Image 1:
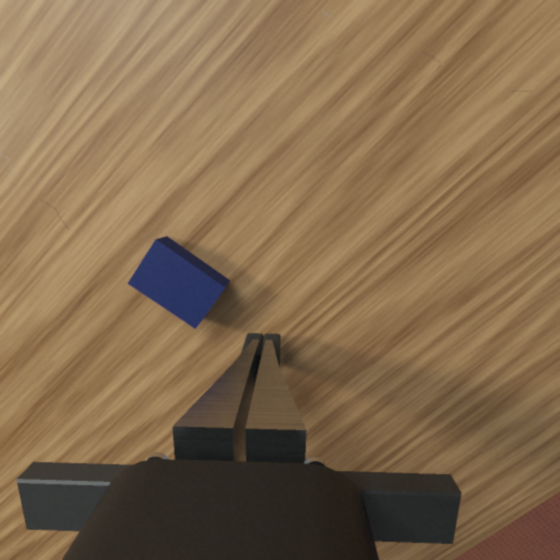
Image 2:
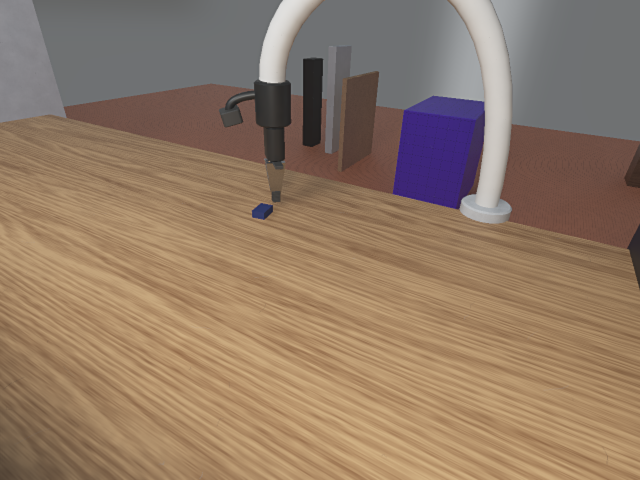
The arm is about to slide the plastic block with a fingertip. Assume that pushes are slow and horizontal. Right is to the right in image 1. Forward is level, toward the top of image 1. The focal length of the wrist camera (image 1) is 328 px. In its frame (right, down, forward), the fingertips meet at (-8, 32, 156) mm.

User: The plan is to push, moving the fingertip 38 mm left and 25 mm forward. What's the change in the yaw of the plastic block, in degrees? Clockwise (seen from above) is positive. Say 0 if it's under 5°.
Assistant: 20
